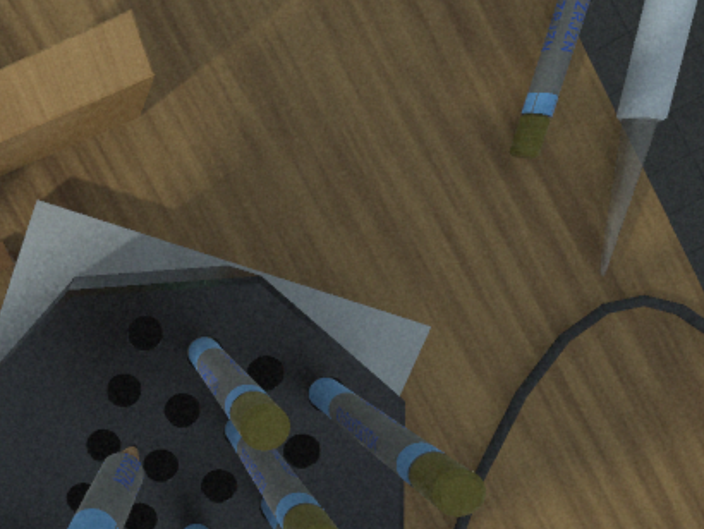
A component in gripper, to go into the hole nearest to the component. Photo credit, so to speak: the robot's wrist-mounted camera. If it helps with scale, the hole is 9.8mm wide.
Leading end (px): (134, 446)
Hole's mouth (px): (123, 390)
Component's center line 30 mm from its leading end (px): (108, 502)
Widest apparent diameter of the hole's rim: 34 px
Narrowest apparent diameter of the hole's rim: 33 px
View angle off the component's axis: 23.4 degrees
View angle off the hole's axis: 11.2 degrees
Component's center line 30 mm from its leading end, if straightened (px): (141, 487)
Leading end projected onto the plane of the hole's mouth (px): (126, 393)
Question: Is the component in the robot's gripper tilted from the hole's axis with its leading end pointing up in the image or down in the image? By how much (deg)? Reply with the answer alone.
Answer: Up, 7.0 degrees
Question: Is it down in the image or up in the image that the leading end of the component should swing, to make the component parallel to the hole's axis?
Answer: Down
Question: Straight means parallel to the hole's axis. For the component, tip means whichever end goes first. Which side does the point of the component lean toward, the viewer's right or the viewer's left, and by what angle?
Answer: The viewer's right, 11.6°
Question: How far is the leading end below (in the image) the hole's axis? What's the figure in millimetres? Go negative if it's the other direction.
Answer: 0.7
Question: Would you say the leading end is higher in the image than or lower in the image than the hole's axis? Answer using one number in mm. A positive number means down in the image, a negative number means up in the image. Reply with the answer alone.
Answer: 0.7
